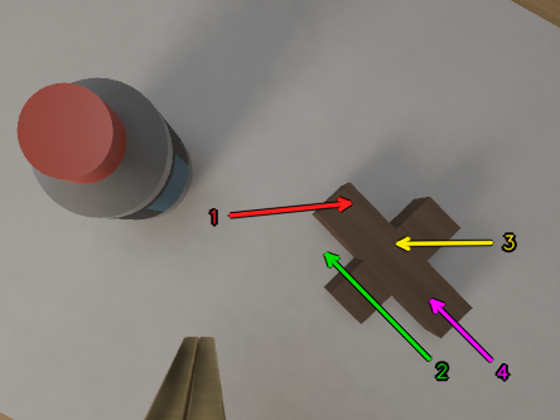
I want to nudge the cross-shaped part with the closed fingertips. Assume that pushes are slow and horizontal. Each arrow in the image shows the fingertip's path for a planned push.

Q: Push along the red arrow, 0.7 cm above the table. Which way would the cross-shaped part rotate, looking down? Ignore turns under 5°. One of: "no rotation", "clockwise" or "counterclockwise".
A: clockwise
